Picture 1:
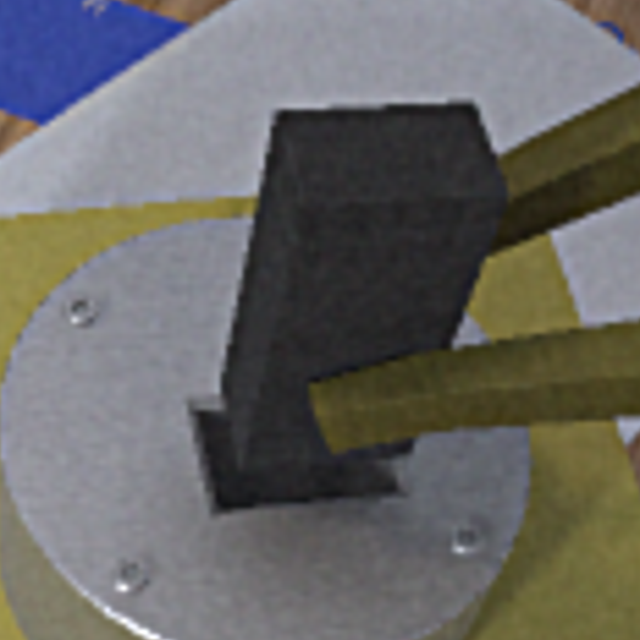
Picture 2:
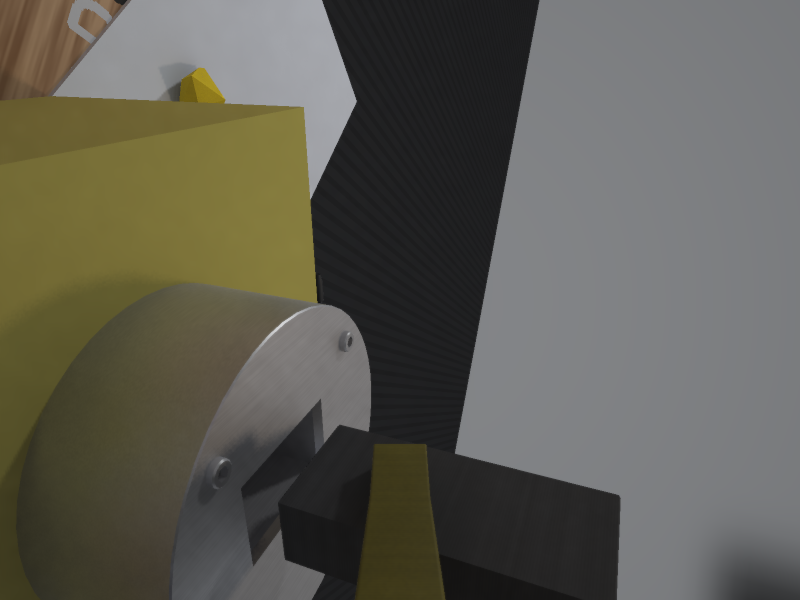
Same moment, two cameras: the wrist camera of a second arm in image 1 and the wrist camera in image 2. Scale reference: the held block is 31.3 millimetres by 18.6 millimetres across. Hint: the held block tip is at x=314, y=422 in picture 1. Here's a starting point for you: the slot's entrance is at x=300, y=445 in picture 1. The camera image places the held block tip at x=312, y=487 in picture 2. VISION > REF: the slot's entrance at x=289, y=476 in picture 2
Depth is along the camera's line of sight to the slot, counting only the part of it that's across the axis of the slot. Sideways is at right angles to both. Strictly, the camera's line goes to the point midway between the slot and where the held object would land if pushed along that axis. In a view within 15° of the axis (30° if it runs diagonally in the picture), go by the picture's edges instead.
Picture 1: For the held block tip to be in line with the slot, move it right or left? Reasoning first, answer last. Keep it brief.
Leading end at x=314, y=422, slot at x=300, y=445
Gap along the axis ≈ 7.8 mm
Pushed straight in, it lands at x=307, y=445
Its miss has a component of 6.7 px right
Scale that way ≈ 5.47 px/mm
Offset = 6.7 / 5.47 = 1.2 mm
So: left
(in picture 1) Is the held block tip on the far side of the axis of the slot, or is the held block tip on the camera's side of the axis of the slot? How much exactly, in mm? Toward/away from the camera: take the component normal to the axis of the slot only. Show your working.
Picture 1: leading end at x=314, y=422, slot at x=300, y=445
Picture 2: leading end at x=312, y=487, slot at x=289, y=476
Let g be the gap along the axis, d the offset away from picture 1's camera, and s the offset to the right in picture 1
s ≈ 1.2 mm
In picture 1 it looks 4.8 mm out along the axis: 0.55 g + 0.83 d = 4.8
In picture 2 it looks 6.6 mm out along the axis: 0.9 g + 0.16 d - 0.4 s = 6.6
Solving: g = 7.8 mm, d = 0.6 mm
So: far side, 0.6 mm
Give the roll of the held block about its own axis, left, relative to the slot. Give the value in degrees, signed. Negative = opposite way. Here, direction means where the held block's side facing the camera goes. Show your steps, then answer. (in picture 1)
Across its leading end, its midline runs from x=231, y=430 to x=394, y=415
Matched to the slot, that would run from x=231, y=430 to x=394, y=415
So it's rolled about 0°
So: 0
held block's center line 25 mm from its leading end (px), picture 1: x=337, y=342
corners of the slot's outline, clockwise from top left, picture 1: x=197, y=405, x=376, y=389, x=403, y=487, x=219, y=505
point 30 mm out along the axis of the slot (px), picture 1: x=326, y=352
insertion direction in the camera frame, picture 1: [-0.03, 0.43, 0.90]
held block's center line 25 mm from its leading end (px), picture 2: x=401, y=513
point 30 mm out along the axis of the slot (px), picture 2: x=392, y=506
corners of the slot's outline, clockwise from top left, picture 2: x=318, y=407, x=322, y=466, x=256, y=554, x=246, y=489
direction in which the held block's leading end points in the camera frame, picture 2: [-0.93, -0.15, 0.33]
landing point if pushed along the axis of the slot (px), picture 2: x=286, y=479
